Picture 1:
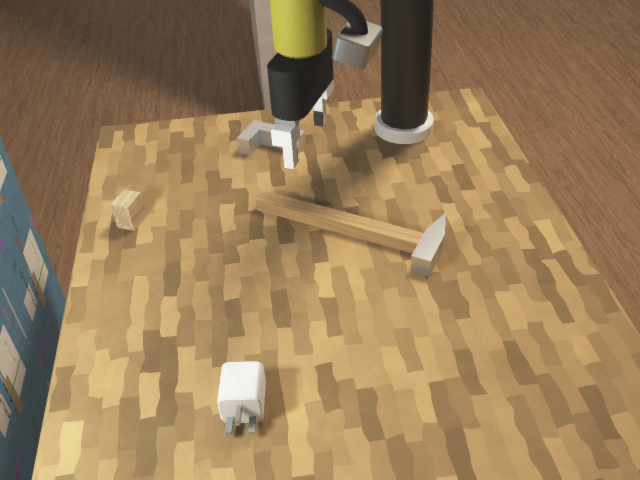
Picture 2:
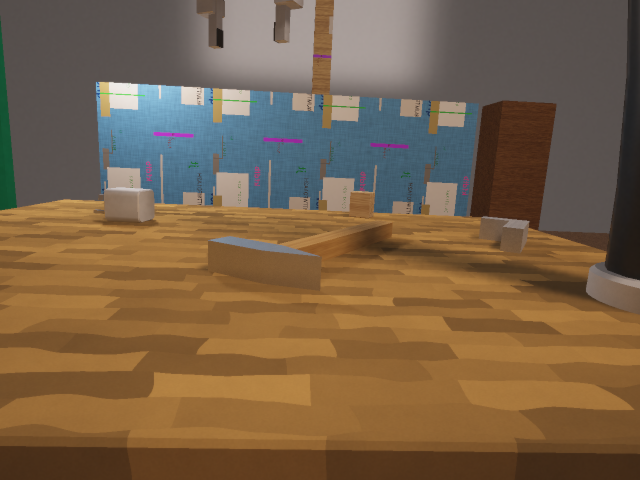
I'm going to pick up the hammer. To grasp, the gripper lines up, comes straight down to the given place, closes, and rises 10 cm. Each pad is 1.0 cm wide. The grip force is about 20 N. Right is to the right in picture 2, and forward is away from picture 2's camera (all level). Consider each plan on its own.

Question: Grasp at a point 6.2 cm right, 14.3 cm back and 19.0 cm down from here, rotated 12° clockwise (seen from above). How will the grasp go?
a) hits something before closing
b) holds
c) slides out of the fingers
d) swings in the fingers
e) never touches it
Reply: b

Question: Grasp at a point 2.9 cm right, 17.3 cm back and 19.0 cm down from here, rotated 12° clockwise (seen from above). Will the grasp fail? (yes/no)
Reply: yes

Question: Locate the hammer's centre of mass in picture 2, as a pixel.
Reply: (271, 257)

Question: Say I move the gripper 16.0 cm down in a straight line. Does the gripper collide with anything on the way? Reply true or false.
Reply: false

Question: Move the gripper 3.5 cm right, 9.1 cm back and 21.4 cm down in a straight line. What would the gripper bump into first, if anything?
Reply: The hammer

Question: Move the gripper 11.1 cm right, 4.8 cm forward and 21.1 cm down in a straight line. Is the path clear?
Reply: No

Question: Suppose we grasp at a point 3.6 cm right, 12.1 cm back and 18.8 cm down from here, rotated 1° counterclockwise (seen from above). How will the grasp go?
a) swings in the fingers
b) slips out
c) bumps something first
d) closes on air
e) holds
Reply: e

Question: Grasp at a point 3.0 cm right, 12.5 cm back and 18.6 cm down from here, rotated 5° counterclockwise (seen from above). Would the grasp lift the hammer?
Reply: Yes.

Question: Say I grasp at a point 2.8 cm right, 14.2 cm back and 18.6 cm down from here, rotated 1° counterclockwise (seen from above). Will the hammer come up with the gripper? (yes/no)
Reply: no

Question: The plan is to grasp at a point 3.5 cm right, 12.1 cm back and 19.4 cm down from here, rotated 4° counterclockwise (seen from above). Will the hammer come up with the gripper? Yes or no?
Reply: Yes

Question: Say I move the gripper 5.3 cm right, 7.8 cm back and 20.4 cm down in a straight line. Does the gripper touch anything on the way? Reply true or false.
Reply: true

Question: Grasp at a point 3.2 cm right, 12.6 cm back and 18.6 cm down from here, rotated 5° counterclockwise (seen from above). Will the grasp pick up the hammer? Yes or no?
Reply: Yes

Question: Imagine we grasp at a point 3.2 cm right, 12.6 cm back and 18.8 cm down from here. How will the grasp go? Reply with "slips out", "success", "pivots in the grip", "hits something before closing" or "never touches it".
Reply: success
